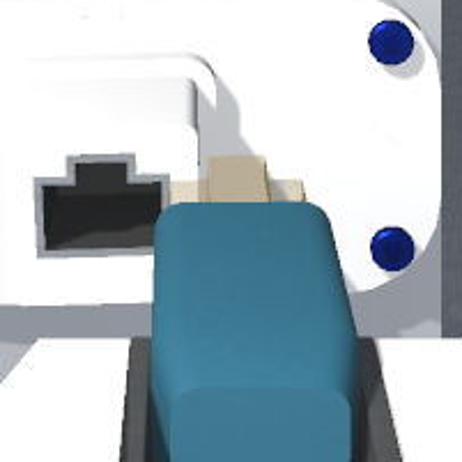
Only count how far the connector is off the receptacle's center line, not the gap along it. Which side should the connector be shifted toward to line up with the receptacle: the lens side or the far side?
the far side
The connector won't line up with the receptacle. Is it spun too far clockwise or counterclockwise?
It's spun 2° too far clockwise.
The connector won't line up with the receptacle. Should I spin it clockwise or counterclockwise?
Spin it 2° counterclockwise.
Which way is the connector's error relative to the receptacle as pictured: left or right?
Right
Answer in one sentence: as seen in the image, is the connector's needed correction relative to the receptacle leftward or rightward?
Its needed correction is leftward.
